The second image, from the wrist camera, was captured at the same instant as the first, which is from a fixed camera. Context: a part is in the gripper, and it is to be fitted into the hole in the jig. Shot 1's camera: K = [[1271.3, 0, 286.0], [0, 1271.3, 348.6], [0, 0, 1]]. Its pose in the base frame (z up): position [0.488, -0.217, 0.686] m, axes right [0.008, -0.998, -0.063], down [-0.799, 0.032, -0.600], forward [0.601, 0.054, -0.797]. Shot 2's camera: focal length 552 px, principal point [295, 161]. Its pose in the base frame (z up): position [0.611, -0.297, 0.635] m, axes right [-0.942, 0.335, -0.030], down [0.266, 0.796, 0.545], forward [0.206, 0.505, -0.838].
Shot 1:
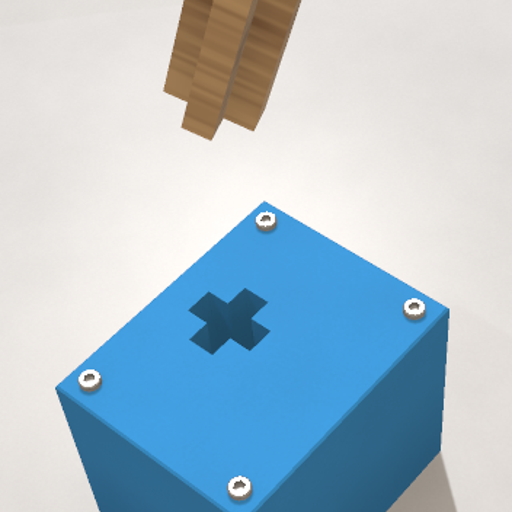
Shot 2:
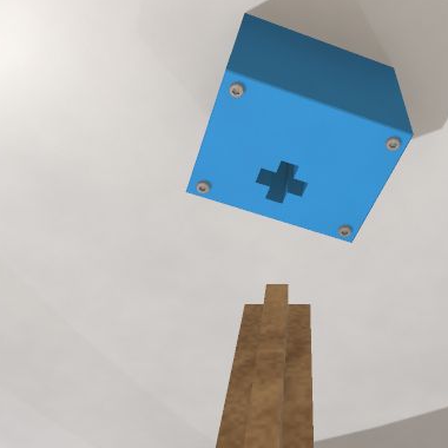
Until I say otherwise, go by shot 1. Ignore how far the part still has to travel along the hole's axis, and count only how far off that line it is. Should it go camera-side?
No.
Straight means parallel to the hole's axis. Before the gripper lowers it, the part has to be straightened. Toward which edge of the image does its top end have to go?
Left
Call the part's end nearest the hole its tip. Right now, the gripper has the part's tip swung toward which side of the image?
Left
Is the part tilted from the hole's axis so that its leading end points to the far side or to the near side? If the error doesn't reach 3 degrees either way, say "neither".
Far side
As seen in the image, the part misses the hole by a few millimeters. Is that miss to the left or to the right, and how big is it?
To the right, 3.6 mm
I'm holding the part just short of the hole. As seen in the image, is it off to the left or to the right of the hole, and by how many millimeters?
To the right, 3.6 mm
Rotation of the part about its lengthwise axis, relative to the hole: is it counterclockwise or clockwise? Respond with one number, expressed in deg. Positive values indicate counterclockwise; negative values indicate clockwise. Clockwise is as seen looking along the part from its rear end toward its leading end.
21.0
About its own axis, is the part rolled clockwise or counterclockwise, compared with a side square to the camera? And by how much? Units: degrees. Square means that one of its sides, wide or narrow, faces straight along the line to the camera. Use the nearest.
Clockwise, 9.5 degrees
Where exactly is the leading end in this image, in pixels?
[214, 100]
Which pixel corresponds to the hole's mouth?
[228, 320]
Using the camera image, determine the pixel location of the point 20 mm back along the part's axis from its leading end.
[236, 20]
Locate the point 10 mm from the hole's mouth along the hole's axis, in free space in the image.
[224, 291]
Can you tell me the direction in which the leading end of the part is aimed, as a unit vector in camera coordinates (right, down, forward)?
[-0.23, 0.48, 0.84]
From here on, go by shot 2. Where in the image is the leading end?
[277, 313]
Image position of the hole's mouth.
[281, 182]
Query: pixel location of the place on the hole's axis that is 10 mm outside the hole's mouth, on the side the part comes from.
[280, 198]
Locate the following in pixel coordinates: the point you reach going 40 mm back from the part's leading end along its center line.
[268, 421]
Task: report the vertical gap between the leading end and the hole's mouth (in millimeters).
67.2 mm
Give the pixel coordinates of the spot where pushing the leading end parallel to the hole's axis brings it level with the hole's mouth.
[288, 170]
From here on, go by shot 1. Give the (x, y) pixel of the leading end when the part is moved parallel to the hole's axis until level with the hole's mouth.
[247, 334]
